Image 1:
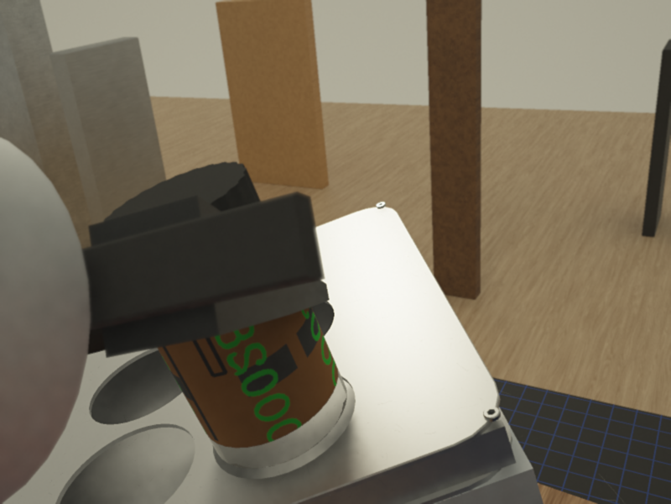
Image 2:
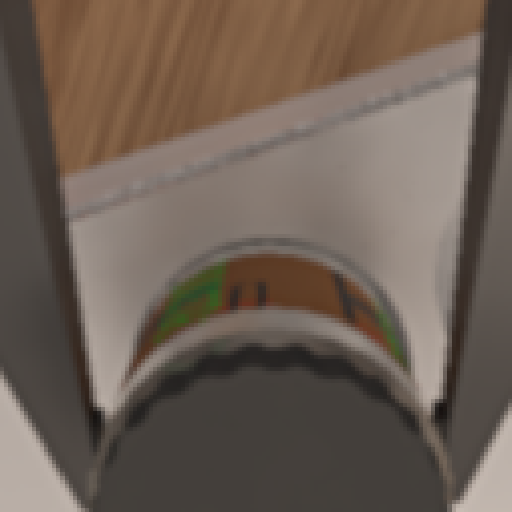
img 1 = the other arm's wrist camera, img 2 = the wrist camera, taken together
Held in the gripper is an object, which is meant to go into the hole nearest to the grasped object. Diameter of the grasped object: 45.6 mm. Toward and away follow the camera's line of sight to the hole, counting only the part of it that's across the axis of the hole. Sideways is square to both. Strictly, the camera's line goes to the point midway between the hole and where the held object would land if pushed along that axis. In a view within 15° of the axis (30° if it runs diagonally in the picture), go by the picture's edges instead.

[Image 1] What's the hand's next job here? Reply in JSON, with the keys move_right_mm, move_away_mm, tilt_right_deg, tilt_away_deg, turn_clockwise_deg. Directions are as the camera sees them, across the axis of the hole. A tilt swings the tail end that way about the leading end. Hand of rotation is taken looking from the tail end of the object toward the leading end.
{"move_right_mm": 0.1, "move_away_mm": 1.5, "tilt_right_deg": 0, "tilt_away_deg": 0, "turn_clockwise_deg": 0}
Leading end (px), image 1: [282, 418]
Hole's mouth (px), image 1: [283, 419]
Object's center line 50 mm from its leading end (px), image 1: [218, 290]
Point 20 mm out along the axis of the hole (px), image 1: [260, 371]
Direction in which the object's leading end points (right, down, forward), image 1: [0.34, 0.84, 0.42]
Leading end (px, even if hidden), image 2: [268, 375]
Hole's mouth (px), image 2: [272, 380]
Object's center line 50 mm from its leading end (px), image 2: [270, 464]
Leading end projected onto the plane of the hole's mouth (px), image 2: [268, 372]
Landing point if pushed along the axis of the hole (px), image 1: [284, 422]

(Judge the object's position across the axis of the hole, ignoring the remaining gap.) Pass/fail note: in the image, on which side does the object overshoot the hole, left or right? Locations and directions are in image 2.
Left

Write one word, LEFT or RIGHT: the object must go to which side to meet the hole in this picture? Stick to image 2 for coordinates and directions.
RIGHT

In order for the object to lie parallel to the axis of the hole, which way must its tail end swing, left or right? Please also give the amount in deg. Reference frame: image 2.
0°
